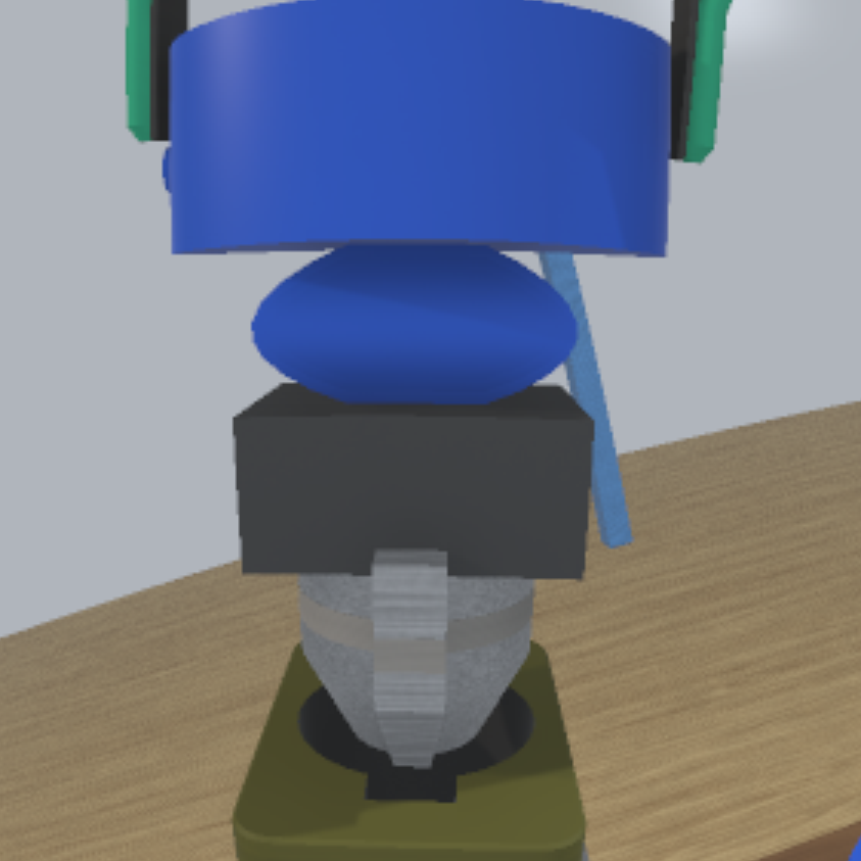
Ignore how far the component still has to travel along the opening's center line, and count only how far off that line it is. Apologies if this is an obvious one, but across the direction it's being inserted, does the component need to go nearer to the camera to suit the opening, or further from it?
further
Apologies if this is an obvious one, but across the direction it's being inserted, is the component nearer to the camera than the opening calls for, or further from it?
nearer
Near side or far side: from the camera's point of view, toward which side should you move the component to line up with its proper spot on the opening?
Far side
